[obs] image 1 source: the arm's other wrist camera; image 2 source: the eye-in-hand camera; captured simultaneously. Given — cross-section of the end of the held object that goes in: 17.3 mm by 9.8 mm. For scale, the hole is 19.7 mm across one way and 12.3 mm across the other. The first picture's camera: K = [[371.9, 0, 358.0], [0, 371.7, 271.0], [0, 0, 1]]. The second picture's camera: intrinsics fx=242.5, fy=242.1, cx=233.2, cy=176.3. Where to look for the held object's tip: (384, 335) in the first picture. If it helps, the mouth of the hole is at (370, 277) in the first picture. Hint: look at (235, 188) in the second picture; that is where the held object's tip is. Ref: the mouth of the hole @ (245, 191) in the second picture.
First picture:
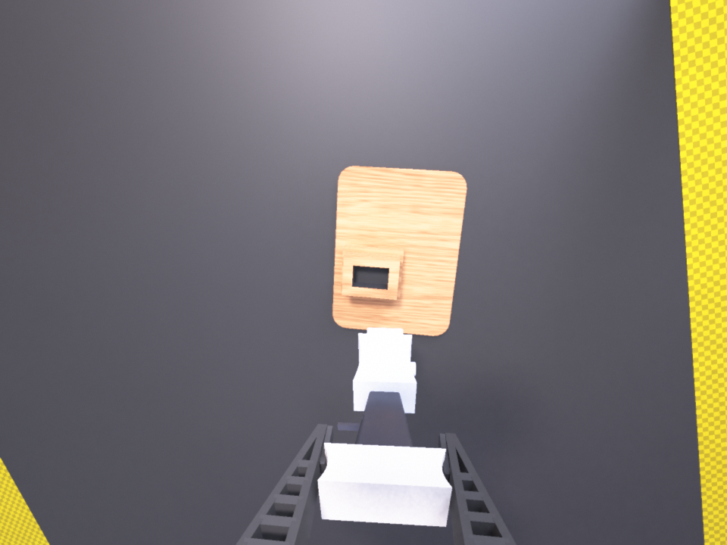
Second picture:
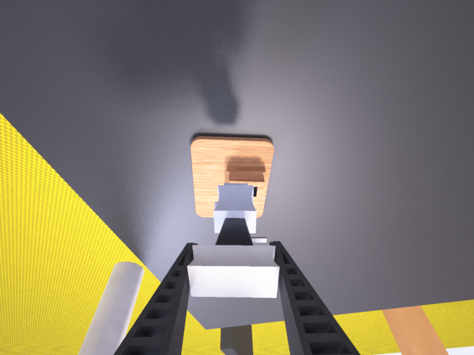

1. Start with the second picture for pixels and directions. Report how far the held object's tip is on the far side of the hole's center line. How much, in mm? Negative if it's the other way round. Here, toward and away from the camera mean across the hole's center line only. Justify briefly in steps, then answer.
The second picture: leading end at (235, 188), hole at (245, 191)
The first picture: leading end at (384, 335), hole at (370, 277)
Let g be the gap along the axis, d the offset away from the second picture's camera, and s the offset to the right in the second picture
s ≈ -7.9 mm
In the second picture it looks -2.6 mm out along the axis: 0.68 g + 0.73 d + 0.02 s = -2.6
In the first picture it looks 26.7 mm out along the axis: 0.28 g - 0.93 d + 0.24 s = 26.7
Solving: g = 22.2 mm, d = -24.1 mm
Answer: -24.1
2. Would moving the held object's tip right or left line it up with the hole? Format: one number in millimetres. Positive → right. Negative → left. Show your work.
Leading end at (235, 188), hole at (245, 191)
Gap along the axis ≈ 22.4 mm
Pushed straight in, it lands at (235, 170)
Its miss has a component of 9.3 px left
Scale that way ≈ 1.18 px/mm
Offset = 9.3 / 1.18 = 7.9 mm
Answer: 7.9
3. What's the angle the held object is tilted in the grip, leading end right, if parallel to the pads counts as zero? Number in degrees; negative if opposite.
2
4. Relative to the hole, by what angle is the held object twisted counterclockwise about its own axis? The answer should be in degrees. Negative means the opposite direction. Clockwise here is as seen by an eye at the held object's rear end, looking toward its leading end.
3
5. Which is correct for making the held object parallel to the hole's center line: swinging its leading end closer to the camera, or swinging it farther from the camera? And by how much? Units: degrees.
Closer, 13 degrees
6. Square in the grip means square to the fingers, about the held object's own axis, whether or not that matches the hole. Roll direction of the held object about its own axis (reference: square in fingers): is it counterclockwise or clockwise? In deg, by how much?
0 degrees
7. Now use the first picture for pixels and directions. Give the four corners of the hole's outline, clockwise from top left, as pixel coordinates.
(353, 265), (389, 268), (387, 289), (351, 286)
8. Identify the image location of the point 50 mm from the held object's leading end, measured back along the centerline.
(384, 415)
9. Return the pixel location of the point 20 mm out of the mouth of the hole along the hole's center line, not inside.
(367, 288)
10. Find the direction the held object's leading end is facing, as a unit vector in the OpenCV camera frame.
[0.07, -0.46, 0.89]
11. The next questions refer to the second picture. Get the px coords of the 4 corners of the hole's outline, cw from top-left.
(234, 185), (257, 186), (256, 196), (234, 196)
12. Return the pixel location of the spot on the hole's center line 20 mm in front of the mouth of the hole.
(246, 208)
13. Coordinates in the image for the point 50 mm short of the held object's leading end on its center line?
(234, 232)
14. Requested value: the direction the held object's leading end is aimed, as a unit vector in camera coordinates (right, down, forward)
[0.02, -0.45, 0.89]
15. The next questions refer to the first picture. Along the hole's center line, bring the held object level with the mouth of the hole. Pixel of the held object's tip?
(385, 319)
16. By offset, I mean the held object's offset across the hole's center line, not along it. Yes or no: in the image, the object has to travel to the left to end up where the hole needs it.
Yes
